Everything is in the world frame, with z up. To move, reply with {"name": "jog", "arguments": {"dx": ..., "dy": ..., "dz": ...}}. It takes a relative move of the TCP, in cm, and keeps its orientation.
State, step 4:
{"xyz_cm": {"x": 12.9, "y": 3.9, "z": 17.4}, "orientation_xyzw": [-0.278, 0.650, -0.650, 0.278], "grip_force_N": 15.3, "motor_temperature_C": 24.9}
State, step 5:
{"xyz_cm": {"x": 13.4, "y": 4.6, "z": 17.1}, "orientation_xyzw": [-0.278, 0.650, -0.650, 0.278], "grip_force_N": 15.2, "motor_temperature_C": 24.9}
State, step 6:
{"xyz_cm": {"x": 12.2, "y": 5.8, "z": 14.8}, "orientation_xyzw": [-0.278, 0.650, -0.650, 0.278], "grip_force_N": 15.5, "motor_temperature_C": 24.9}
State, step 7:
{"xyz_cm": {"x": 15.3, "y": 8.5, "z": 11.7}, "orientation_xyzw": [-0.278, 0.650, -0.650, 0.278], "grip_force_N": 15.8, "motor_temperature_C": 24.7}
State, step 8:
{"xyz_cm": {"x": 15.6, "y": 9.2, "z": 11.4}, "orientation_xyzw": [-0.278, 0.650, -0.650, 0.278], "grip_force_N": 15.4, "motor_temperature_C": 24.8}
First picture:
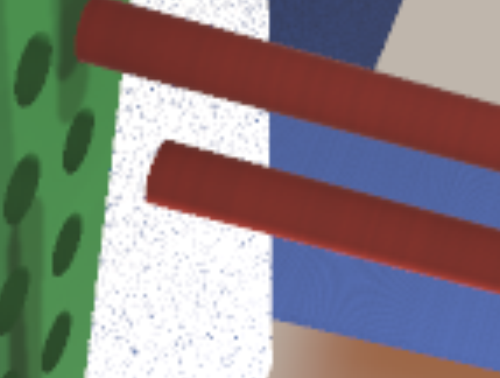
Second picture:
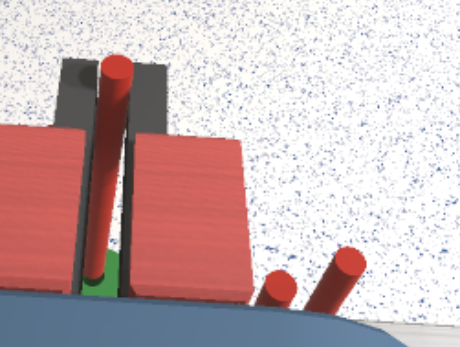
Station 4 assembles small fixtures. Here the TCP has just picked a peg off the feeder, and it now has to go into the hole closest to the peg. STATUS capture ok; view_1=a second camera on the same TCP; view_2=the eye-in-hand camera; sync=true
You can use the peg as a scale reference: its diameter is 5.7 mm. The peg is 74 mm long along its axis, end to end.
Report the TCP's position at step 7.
{"x": 15.3, "y": 8.5, "z": 11.7}
